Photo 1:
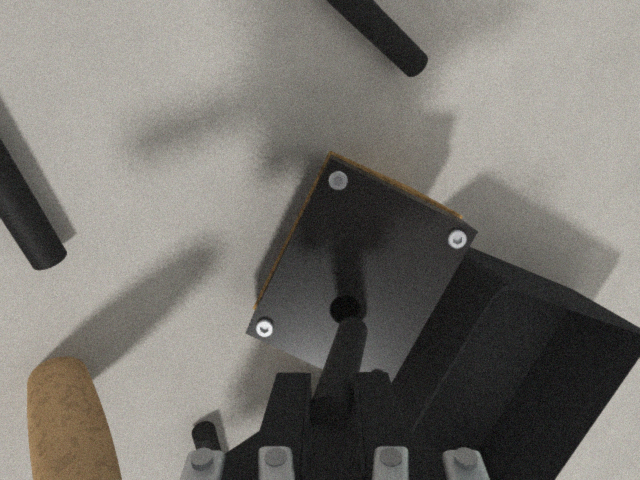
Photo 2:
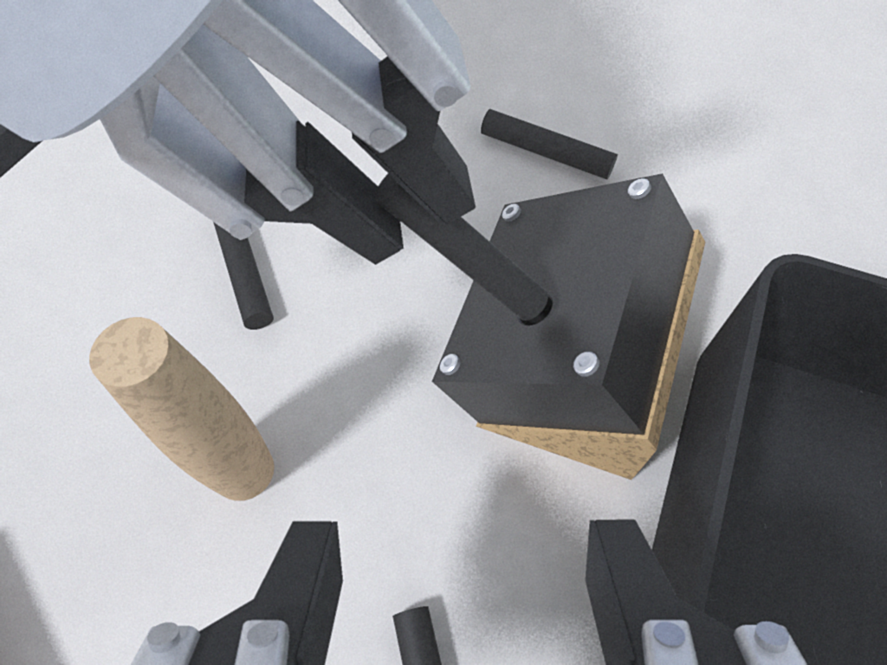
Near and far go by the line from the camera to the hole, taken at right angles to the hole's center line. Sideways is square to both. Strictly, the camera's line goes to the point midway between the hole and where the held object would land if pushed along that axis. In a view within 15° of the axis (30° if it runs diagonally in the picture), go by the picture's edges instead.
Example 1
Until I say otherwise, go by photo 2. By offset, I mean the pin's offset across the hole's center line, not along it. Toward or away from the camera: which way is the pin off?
Toward the camera
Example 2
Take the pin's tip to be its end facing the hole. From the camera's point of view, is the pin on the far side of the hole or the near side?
The near side
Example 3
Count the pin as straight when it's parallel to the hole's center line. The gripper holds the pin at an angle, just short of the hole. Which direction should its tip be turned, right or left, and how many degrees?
Left, 7.7 degrees
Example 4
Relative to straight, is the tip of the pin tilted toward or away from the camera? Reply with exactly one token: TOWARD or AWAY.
TOWARD
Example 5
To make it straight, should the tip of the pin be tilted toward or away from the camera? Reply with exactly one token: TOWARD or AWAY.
AWAY
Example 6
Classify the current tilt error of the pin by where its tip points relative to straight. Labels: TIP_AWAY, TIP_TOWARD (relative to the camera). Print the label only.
TIP_TOWARD
